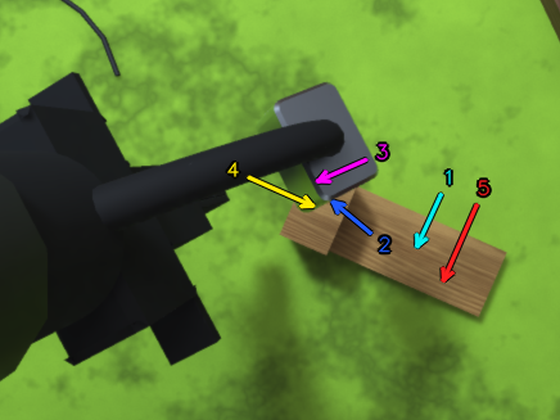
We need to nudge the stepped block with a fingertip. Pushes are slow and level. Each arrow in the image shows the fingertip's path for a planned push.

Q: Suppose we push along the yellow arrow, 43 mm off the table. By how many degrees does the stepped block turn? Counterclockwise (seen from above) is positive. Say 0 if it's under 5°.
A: 0
